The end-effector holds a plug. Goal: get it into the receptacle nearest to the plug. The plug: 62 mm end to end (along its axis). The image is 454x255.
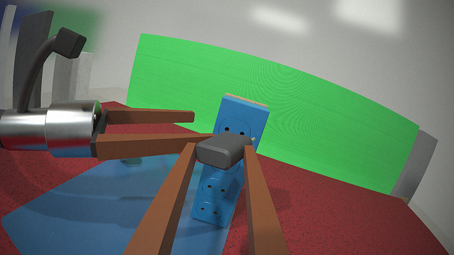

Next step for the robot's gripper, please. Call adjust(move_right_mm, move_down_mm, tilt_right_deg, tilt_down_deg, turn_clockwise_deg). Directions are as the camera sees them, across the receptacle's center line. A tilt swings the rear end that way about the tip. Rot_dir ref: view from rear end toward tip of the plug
adjust(-13.2, 3.6, 24, 0, 13)

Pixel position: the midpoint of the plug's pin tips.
(245, 136)

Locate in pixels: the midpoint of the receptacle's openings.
(234, 131)

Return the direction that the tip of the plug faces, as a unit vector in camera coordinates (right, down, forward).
[0.51, -0.20, 0.83]

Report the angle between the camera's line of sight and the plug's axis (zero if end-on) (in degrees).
30°

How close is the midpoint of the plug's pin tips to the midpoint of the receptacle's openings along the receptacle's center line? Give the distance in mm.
Hard to tell at this size: about 18 to 42 mm. A closer look would settle it.

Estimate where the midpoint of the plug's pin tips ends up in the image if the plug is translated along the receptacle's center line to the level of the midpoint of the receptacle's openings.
(245, 129)
